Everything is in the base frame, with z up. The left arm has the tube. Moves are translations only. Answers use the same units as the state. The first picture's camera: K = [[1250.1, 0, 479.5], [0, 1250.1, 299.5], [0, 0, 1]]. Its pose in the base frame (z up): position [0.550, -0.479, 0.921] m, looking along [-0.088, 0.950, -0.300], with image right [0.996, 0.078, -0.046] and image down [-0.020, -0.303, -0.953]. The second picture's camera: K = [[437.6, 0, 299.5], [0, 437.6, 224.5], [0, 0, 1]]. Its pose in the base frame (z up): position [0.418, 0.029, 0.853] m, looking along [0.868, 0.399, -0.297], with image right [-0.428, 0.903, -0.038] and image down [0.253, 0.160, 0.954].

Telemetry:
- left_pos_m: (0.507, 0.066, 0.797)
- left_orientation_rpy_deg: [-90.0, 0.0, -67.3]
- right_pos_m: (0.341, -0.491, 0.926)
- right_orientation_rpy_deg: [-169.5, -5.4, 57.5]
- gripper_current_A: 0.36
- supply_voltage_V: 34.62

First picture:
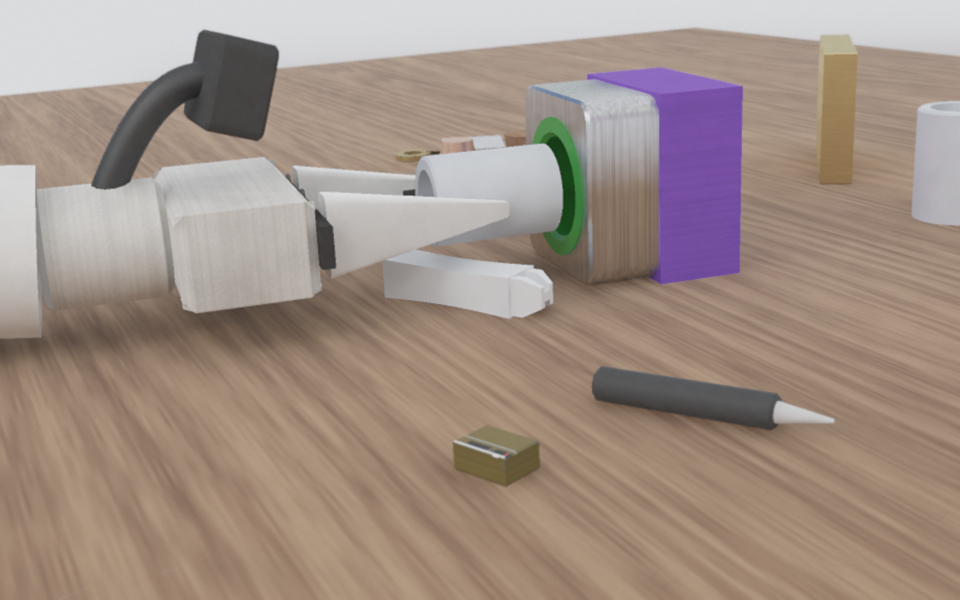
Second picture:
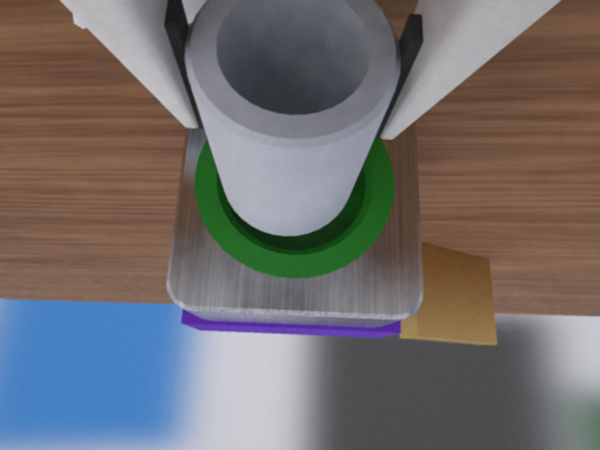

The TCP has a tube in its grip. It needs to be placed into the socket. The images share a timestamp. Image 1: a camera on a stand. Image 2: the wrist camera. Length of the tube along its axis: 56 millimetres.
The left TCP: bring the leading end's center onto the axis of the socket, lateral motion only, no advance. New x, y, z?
(0.506, 0.068, 0.796)

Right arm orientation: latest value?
[-169.5, -5.4, 57.5]

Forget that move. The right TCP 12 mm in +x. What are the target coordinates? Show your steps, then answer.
Now at (0.341, -0.491, 0.926)
Move by (0.012, 0.000, 0.000)
x: 0.341 + 0.012 = 0.353
y: -0.491 + 0.000 = -0.491
z: 0.926 + 0.000 = 0.926
Answer: (0.353, -0.491, 0.926)
